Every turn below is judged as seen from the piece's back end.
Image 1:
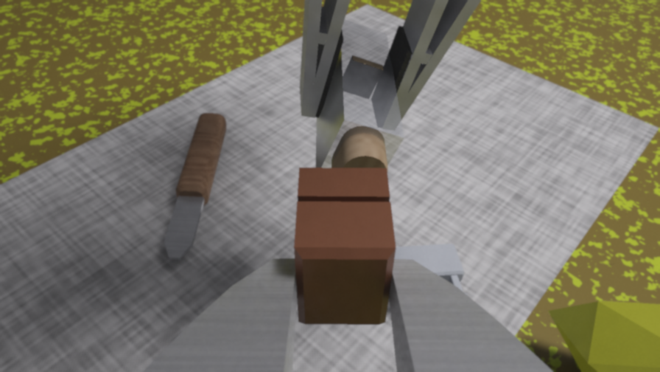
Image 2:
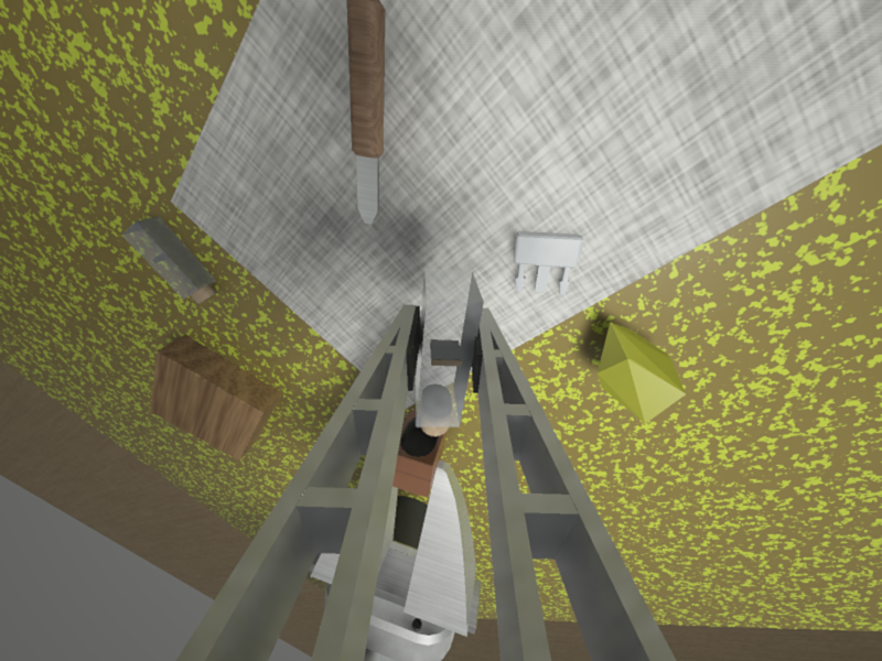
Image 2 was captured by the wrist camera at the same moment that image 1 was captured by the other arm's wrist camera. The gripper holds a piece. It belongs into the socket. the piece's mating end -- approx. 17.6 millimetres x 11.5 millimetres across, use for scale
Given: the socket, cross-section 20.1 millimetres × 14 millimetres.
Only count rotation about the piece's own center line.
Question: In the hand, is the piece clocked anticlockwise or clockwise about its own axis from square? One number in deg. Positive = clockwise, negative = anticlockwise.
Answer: -6

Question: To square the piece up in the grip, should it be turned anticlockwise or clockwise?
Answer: clockwise
